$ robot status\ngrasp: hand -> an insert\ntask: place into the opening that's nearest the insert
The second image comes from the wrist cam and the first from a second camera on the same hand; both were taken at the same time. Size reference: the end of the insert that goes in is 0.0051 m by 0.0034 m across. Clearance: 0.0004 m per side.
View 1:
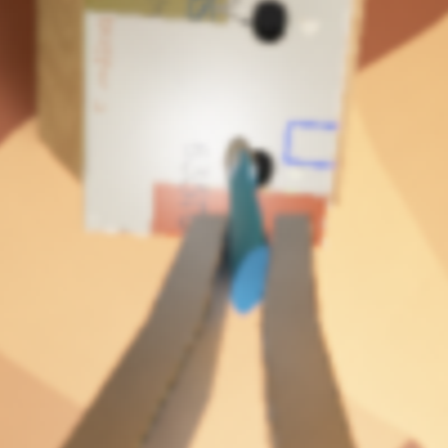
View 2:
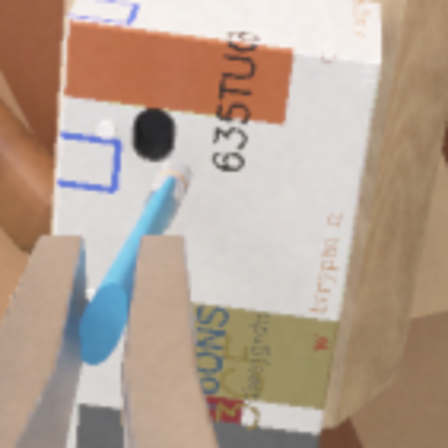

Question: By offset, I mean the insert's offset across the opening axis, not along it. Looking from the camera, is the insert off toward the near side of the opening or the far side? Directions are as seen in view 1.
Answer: Near side

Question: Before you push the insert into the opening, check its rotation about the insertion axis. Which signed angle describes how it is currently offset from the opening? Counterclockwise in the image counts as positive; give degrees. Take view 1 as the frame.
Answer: -13°

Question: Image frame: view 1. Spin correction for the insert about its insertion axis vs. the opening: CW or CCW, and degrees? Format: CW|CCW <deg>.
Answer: CCW 13

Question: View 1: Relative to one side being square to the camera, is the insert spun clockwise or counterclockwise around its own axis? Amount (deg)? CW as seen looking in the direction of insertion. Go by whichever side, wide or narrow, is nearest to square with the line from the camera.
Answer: Can't tell exactly from this view: probably between 46° clockwise and 14° clockwise. I'd look again from closer, or from another side.

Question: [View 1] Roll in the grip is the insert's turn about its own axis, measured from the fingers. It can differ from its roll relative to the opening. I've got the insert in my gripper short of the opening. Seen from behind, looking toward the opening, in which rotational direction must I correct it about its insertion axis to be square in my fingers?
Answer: Counter-clockwise

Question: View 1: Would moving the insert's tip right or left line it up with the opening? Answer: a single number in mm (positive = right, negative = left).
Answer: 2.9

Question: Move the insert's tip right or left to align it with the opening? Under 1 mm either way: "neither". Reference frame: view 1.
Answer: right
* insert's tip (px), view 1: [236, 151]
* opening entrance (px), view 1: [257, 168]
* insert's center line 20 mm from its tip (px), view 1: [246, 229]
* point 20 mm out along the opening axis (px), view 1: [251, 244]
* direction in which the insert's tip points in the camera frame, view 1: [-0.16, -0.48, 0.86]
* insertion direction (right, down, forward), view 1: [-0.06, -0.47, 0.88]
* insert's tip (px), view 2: [174, 179]
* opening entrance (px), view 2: [153, 135]
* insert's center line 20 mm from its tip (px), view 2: [131, 266]
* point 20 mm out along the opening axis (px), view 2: [129, 220]
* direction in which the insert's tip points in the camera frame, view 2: [0.15, -0.43, 0.89]
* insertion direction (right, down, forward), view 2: [0.05, -0.45, 0.89]
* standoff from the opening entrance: 2.7 mm
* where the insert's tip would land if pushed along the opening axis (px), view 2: [177, 169]
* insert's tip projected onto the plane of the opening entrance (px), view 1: [237, 142]

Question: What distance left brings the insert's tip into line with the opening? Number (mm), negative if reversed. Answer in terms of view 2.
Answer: 3.4

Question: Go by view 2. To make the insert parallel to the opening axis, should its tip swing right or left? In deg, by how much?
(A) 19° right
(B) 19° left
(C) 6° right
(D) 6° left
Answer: D

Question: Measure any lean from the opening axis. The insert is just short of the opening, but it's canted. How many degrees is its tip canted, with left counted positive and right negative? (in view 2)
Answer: -6°
